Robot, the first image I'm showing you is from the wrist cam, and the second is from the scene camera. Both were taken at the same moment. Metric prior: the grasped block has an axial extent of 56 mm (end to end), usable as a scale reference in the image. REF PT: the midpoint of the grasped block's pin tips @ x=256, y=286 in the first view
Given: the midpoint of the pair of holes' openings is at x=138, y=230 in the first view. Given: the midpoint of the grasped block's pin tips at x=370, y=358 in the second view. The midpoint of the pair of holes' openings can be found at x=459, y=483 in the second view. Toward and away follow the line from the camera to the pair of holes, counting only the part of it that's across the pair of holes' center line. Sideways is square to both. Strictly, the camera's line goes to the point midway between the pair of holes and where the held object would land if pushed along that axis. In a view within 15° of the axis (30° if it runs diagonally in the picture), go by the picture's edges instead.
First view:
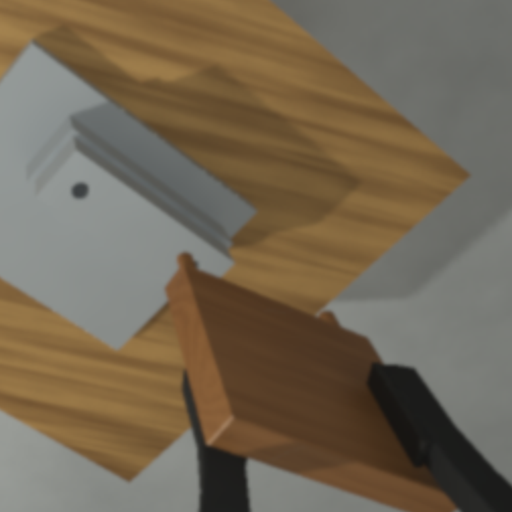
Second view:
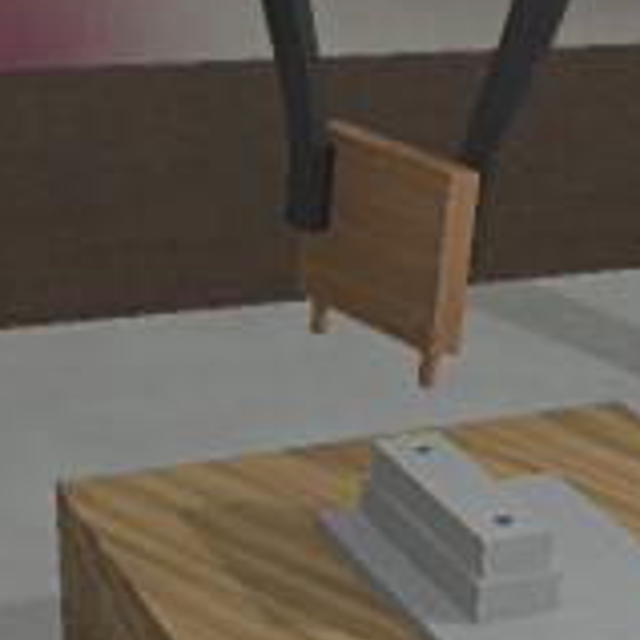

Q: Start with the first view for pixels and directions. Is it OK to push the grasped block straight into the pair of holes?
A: No. Tilt the grasped block's back end 3° right and 4° towards the camera, pivoting on its leading end. Roll it 12° clockwise, as seen from its back end. Shift the grasped block 24.9 mm left and 13.4 mm towards the camera. Then slide it straight in.
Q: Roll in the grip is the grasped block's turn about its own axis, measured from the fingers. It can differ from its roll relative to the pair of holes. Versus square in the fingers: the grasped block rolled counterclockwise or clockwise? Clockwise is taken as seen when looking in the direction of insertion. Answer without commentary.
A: Clockwise
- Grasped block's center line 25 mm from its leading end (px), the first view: x=288, y=355
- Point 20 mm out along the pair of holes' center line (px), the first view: x=150, y=266
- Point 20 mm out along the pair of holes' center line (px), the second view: x=463, y=413
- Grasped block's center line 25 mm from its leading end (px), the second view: x=380, y=265
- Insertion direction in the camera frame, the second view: [-0.06, 0.88, 0.46]
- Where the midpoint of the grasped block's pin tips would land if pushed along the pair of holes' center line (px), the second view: x=367, y=458
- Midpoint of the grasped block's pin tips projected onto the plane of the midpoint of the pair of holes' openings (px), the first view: x=225, y=232
